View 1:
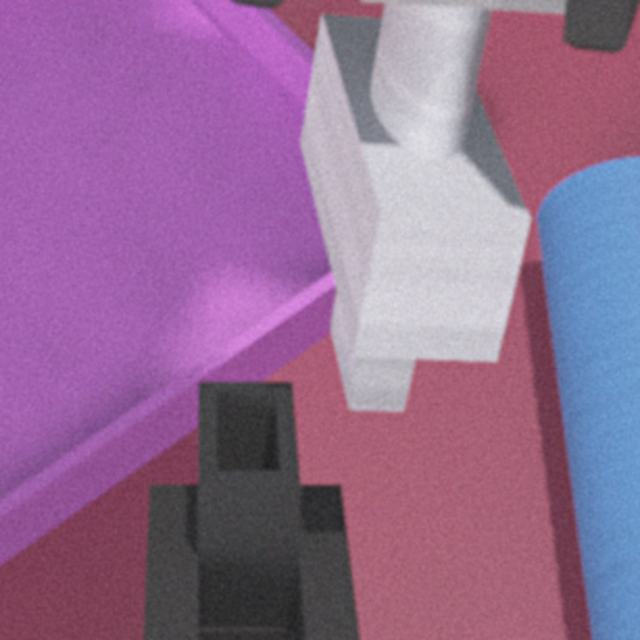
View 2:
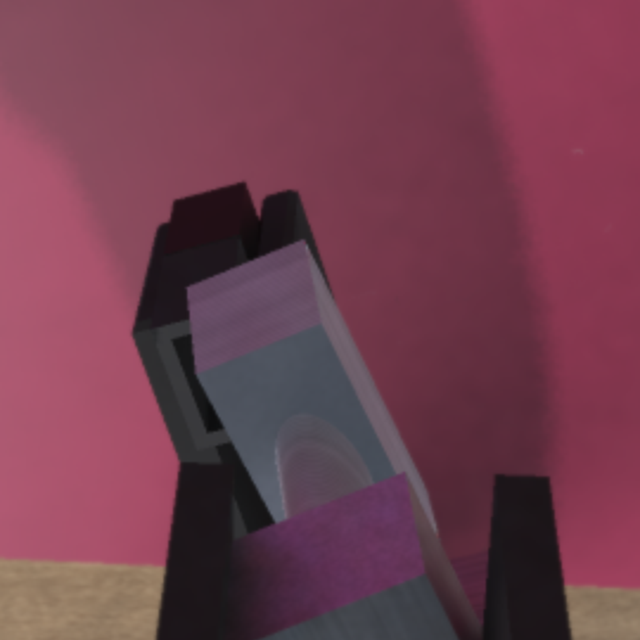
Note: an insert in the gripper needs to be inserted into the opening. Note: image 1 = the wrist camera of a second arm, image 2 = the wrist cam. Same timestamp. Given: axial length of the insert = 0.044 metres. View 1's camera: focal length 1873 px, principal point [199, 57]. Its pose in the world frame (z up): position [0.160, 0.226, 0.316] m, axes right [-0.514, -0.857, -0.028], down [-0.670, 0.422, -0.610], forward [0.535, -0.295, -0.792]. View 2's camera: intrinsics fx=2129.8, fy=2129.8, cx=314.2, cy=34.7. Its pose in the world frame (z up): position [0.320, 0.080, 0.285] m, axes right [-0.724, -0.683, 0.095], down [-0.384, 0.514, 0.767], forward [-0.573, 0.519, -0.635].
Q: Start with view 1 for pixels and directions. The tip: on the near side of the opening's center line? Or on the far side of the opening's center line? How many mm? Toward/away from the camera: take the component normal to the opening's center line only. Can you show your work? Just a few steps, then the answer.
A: View 1: tip at [365, 371], opening at [247, 429]
View 2: tip at [295, 310], opening at [213, 380]
Let g be the gap along the axis, d the offset away from view 1's camera, and s the offset to the right in view 1
s ≈ 8.5 mm
In view 1 it looks 4.4 mm out along the axis: 0.82 g + 0.58 d - 0.02 s = 4.4
In view 2 it looks -6.4 mm out along the axis: 0.53 g - 0.79 d - 0.29 s = -6.4
Solving: g = 1.4 mm, d = 5.9 mm
So: Far side, 5.9 mm

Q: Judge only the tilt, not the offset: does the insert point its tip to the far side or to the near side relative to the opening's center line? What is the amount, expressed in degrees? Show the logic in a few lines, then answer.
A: If it were straight, the insert would be seen about 57° from end-on
It's seen about 53° from end-on
Its back end leans 57 - 53 = 4° to the near side, so its tip points to the far side
So: Far side, 4°

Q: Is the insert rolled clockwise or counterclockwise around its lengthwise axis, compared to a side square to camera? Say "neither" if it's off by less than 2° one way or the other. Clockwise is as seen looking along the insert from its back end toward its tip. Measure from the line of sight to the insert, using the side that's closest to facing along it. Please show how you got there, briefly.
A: Across its tip, its midline runs from [340, 370] to [390, 372]
Square to the camera, that would run from [340, 365] to [391, 376]
So it's rolled about 16° counterclockwise
So: Counterclockwise

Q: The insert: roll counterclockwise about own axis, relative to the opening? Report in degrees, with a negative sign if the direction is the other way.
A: 5

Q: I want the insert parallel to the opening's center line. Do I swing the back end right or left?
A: Left

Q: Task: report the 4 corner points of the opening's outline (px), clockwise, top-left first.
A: [216, 391], [275, 391], [280, 470], [217, 470]

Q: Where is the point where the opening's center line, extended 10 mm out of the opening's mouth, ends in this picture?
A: [248, 311]

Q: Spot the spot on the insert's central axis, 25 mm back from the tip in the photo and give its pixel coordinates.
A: [422, 82]

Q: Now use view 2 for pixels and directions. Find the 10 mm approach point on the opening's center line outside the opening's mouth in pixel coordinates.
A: [205, 447]

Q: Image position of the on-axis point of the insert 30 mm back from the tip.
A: [339, 545]

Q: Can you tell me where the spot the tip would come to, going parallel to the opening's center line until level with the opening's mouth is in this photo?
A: [295, 301]

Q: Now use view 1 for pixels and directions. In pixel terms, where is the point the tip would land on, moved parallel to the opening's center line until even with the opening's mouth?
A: [365, 388]

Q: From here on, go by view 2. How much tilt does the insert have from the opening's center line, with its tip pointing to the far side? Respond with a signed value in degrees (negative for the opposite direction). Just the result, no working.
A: -2

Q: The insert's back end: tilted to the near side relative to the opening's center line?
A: No
